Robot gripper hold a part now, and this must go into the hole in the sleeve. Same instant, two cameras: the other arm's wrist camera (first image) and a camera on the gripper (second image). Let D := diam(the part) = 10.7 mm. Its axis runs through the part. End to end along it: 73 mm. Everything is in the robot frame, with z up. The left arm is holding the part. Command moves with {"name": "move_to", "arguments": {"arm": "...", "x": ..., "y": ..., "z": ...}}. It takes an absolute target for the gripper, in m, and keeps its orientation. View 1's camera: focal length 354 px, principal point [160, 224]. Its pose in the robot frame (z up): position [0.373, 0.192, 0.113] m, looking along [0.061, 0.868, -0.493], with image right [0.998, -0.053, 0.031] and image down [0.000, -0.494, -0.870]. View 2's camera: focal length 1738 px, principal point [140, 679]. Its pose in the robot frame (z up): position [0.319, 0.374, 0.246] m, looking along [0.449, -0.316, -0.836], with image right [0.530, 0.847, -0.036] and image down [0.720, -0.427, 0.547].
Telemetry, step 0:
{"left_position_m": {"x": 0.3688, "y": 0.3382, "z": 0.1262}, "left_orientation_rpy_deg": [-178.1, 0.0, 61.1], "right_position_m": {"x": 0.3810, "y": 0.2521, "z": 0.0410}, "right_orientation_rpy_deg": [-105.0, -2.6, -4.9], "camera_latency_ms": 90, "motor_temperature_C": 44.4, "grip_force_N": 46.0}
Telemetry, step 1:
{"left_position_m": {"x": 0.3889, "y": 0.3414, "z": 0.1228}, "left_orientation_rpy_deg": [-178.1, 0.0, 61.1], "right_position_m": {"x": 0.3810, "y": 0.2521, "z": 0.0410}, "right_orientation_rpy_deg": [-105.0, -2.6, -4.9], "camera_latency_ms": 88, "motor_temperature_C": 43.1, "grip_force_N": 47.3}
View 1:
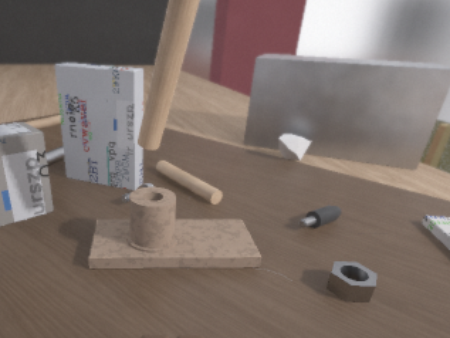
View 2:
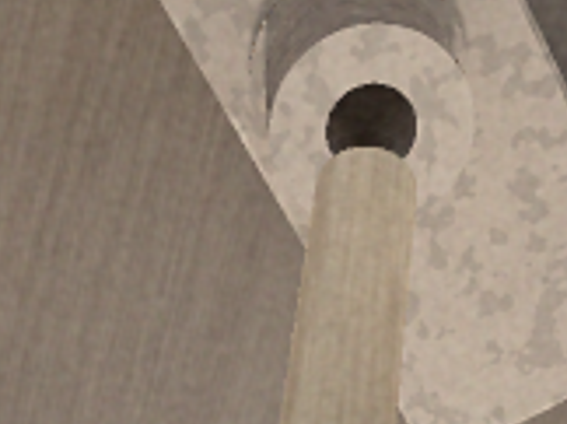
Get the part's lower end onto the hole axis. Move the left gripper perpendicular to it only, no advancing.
{"name": "move_to", "arguments": {"arm": "left", "x": 0.3917, "y": 0.3430, "z": 0.1228}}
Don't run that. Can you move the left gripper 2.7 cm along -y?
{"name": "move_to", "arguments": {"arm": "left", "x": 0.3889, "y": 0.3144, "z": 0.1228}}
